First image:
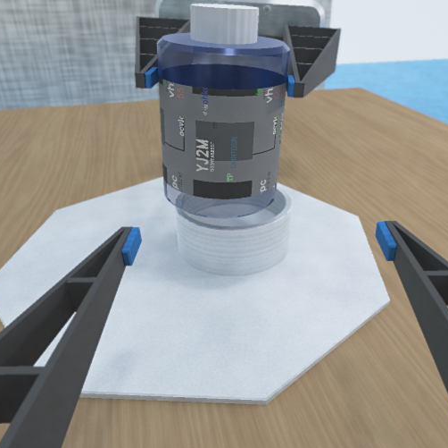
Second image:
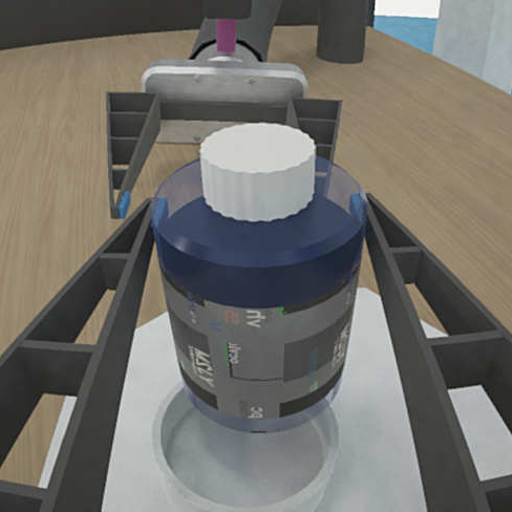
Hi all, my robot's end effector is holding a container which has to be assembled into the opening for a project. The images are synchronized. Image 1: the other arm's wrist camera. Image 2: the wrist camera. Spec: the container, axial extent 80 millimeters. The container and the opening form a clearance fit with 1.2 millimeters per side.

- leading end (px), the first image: [220, 193]
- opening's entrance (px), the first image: [233, 200]
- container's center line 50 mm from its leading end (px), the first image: [222, 85]
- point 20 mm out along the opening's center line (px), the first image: [232, 164]
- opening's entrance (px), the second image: [245, 430]
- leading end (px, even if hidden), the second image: [262, 368]
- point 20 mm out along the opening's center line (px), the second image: [247, 397]
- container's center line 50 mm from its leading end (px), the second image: [259, 249]
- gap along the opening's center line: 12.0 mm
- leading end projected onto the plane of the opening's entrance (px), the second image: [260, 389]
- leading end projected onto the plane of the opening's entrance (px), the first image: [221, 215]

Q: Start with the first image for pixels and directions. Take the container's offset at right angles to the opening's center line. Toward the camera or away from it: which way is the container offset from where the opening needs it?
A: Toward

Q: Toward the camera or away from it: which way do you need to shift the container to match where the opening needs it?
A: Away

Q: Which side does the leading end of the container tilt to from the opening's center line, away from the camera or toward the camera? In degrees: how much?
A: 0 degrees

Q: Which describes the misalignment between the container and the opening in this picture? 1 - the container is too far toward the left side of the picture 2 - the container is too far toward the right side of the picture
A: 1

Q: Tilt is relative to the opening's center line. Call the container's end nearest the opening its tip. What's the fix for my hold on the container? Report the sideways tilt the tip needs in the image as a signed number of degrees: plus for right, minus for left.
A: 3°

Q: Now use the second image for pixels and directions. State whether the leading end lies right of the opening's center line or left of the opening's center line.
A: right
